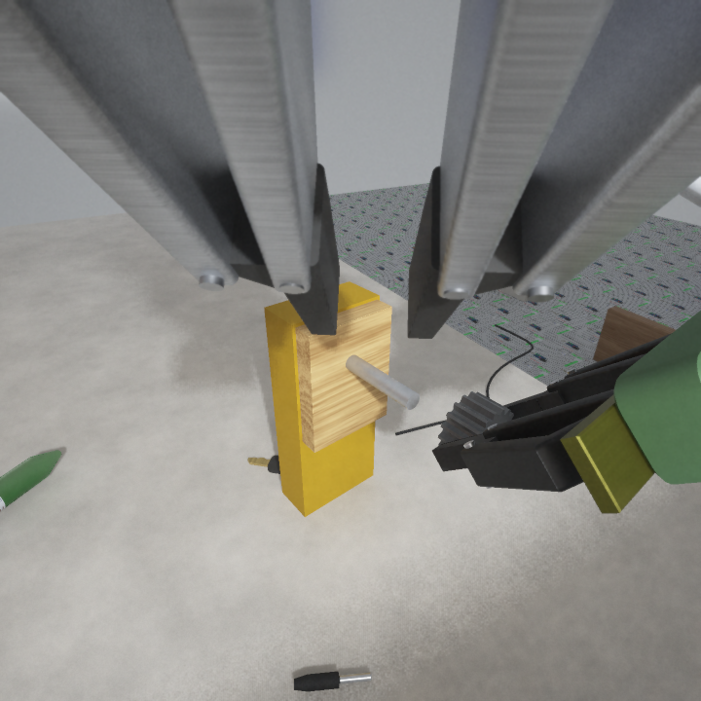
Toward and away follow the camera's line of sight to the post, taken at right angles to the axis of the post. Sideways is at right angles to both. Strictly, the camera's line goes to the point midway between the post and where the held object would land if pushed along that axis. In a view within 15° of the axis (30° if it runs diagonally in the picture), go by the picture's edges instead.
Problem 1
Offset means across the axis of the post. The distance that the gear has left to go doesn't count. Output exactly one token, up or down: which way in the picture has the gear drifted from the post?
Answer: up

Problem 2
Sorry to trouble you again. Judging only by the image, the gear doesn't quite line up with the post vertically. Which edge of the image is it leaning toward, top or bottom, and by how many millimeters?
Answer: Top, 4 mm

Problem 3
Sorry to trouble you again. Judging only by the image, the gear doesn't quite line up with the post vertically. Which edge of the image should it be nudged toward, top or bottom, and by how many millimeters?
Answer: Bottom, 4 mm
